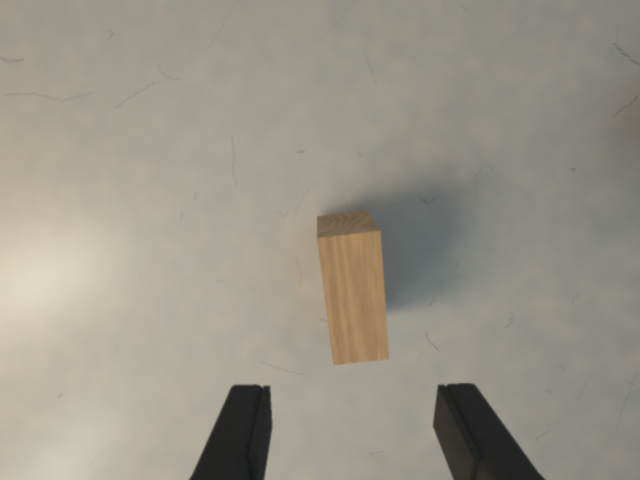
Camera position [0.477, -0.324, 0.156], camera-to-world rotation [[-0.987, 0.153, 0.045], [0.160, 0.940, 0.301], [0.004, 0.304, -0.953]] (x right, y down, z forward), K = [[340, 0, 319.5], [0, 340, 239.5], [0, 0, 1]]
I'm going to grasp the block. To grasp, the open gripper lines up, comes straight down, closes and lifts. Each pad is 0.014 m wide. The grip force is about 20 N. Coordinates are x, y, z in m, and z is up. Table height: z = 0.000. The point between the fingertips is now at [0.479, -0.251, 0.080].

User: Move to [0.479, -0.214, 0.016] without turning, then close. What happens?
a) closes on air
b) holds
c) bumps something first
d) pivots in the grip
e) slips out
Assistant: a
